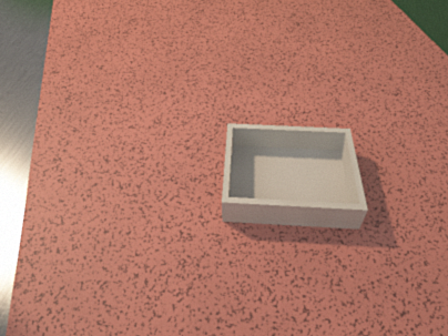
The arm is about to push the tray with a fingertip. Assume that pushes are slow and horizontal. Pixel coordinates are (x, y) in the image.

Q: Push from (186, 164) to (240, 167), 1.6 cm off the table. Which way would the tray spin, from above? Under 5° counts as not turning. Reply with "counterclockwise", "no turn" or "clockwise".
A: no turn
